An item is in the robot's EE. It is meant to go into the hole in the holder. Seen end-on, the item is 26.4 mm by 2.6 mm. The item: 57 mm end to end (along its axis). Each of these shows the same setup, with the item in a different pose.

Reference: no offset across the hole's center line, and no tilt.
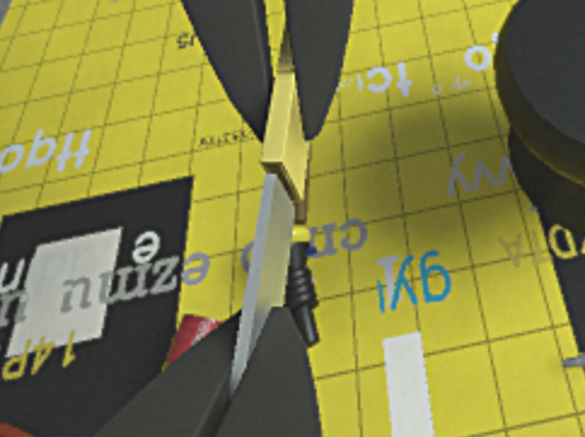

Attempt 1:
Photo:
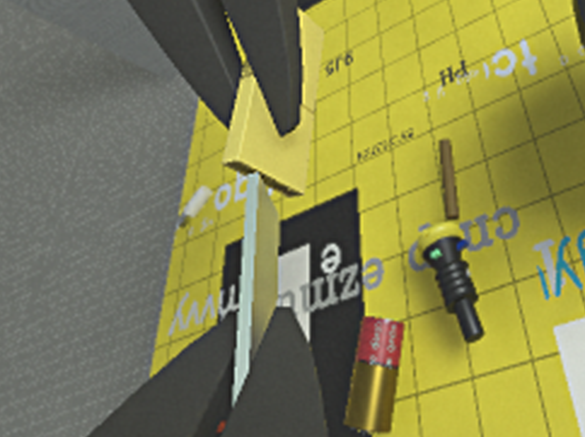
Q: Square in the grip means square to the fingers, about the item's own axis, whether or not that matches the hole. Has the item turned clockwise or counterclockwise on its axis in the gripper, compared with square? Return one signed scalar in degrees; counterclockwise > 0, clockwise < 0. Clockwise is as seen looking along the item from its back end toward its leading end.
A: +0.3
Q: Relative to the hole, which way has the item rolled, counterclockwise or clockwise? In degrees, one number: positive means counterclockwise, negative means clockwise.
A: -25.3
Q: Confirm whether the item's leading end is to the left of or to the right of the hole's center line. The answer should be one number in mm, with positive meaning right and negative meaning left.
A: +0.4
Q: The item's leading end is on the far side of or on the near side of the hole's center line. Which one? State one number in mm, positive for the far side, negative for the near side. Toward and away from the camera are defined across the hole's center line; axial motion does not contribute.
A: -2.4

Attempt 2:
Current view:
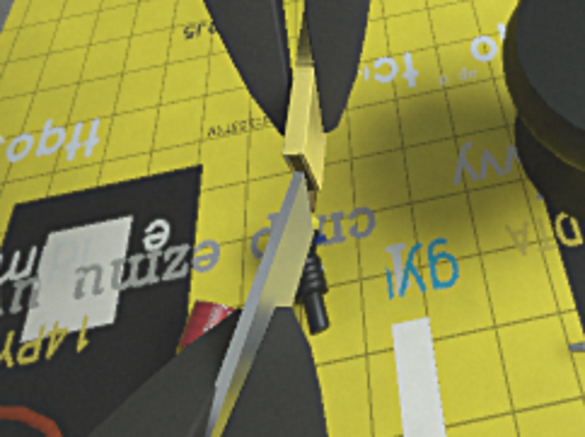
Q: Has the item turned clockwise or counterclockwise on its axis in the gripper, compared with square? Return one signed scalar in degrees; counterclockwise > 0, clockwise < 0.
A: -1.3
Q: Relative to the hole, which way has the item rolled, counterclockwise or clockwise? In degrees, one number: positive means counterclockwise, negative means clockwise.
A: 0.0
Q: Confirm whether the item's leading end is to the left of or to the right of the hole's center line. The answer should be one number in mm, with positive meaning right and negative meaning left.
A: +1.4
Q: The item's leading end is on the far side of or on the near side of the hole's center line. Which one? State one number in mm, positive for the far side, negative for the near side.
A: +6.8

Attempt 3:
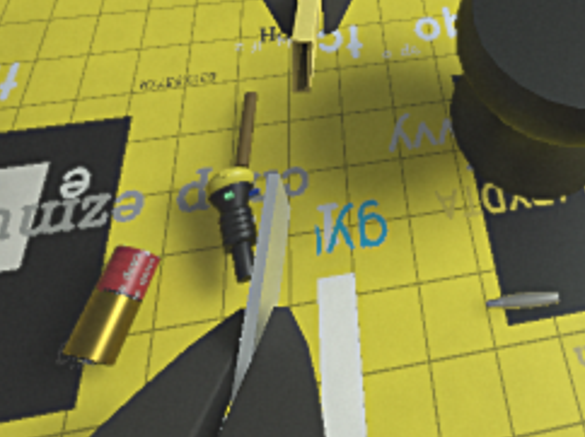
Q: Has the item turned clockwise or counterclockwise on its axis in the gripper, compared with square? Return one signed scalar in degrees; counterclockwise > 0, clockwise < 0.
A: -4.5
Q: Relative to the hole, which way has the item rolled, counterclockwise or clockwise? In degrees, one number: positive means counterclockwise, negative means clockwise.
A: +5.7
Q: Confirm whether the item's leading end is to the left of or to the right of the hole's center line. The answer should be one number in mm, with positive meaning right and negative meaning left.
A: -0.8
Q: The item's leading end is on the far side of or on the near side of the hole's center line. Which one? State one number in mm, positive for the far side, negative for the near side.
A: +10.7
